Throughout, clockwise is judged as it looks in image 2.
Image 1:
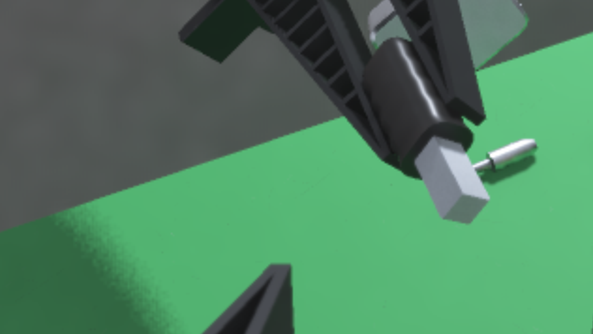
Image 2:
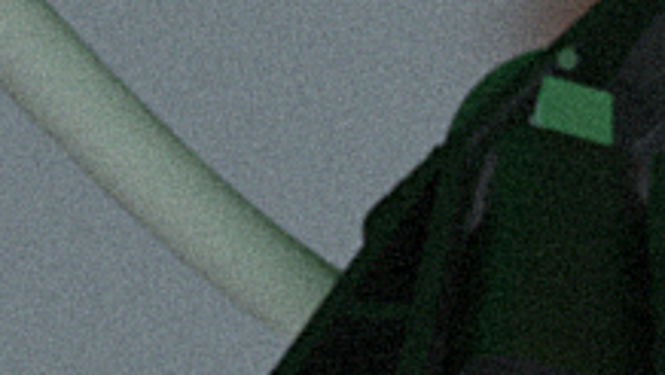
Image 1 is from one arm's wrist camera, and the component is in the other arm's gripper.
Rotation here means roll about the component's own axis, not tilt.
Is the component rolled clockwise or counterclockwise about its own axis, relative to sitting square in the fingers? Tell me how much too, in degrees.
14 degrees clockwise
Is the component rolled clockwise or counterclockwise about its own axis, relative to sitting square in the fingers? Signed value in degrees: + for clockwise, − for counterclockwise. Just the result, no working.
14
